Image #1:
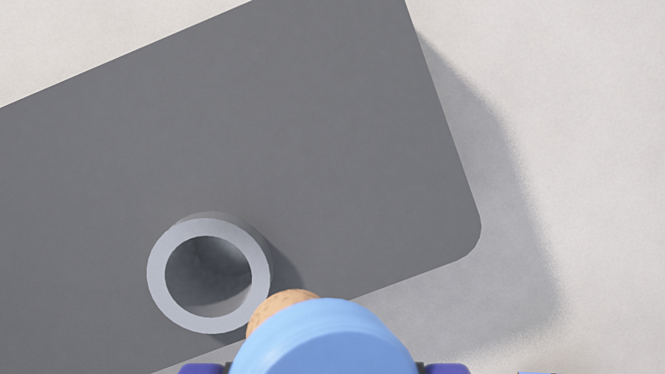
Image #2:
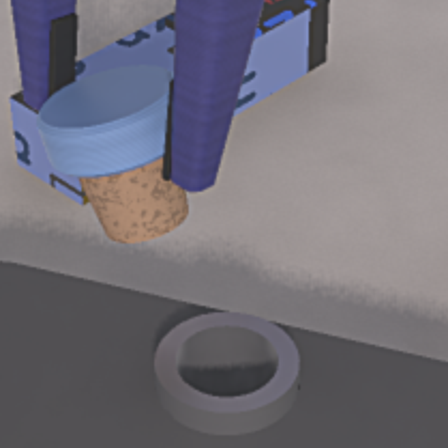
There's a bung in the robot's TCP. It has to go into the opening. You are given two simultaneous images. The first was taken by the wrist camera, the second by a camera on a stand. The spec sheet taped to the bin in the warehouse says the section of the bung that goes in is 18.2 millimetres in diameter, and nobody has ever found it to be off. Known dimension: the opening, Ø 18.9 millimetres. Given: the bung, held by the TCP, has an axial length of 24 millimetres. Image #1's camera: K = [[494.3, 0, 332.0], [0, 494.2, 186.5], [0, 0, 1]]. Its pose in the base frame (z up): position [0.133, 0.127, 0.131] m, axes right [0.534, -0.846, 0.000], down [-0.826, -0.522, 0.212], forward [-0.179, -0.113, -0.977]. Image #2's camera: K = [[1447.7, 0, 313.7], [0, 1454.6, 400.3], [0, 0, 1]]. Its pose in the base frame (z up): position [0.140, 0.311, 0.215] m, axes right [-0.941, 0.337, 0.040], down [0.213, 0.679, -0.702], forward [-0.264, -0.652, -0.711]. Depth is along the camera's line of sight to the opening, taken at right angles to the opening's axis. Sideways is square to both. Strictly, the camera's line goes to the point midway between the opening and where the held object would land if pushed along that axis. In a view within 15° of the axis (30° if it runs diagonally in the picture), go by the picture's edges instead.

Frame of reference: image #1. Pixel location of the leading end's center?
[291, 331]
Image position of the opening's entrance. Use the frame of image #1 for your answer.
[208, 277]
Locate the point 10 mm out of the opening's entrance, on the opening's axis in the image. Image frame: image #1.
[195, 297]
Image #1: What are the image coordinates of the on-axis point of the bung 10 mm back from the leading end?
[305, 361]
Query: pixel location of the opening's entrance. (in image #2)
[227, 360]
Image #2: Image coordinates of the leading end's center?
[147, 220]
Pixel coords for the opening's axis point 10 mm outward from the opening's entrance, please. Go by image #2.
[227, 319]
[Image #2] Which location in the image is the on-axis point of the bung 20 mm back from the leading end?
[113, 118]
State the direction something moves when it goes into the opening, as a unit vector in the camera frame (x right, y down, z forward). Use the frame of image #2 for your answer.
[-0.04, 0.70, 0.71]
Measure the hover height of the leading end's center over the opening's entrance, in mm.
21.6 mm
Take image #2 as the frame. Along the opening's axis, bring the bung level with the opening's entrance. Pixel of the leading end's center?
[151, 311]
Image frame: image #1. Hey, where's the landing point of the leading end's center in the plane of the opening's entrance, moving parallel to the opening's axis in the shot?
[299, 281]
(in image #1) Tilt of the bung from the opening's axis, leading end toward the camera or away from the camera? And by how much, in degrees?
away, 8.2°
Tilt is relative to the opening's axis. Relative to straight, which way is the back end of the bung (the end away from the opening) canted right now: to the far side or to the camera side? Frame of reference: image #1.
Camera side
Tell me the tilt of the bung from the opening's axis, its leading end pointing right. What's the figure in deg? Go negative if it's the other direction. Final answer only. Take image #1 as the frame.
-15.9
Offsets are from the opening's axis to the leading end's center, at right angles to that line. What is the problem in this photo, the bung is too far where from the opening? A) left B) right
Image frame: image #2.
A
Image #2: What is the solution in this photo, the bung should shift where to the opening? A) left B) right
B
